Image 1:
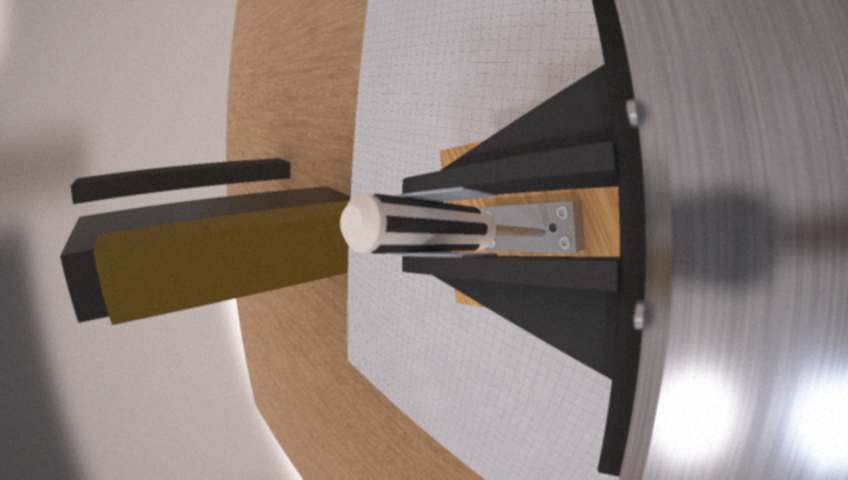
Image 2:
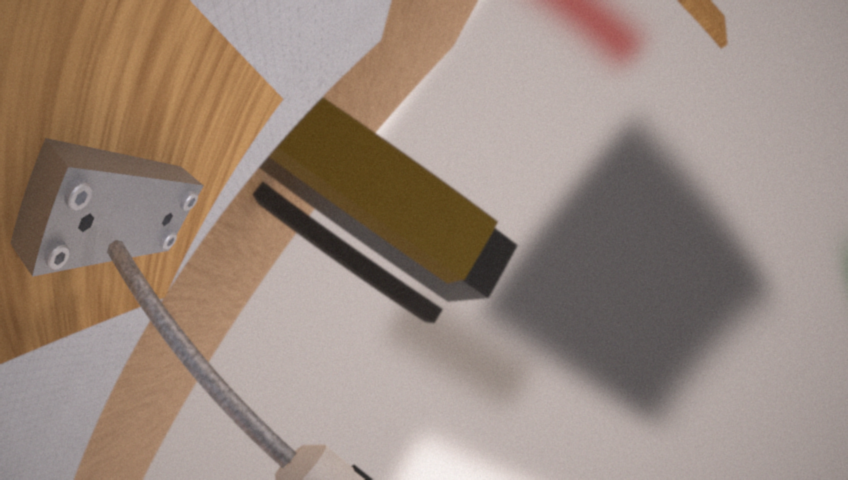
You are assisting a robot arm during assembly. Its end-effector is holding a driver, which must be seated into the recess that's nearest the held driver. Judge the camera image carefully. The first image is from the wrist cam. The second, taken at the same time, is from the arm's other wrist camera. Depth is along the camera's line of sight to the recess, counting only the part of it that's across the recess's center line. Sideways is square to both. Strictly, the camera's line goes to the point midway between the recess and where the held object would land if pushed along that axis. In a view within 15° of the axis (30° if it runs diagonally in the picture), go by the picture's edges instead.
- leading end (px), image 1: [542, 232]
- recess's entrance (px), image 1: [552, 227]
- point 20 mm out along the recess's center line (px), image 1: [533, 233]
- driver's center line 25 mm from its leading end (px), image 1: [521, 231]
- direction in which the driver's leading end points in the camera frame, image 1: [0.64, 0.02, 0.76]
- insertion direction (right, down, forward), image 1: [0.73, -0.14, 0.67]
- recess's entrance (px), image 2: [86, 222]
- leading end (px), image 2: [114, 245]
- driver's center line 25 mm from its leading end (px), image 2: [175, 337]
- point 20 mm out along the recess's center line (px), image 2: [138, 277]
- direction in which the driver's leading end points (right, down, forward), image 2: [-0.71, -0.70, 0.03]
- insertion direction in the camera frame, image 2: [-0.81, -0.58, -0.10]
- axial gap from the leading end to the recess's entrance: 10.4 mm
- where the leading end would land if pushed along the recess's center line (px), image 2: [89, 218]
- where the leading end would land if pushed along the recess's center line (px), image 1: [552, 230]
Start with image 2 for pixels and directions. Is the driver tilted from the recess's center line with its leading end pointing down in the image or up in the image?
up
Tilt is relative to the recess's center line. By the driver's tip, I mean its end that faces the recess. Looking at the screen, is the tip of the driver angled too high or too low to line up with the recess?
Too high
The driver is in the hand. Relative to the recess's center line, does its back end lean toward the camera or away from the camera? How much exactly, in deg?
toward, 2 deg
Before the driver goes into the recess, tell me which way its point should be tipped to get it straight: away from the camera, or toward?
Toward
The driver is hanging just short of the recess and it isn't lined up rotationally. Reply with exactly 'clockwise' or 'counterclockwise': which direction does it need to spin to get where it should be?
clockwise
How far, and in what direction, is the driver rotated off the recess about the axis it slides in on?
20 degrees counterclockwise
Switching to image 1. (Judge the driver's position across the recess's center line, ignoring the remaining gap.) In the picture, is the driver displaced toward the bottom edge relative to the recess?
Yes
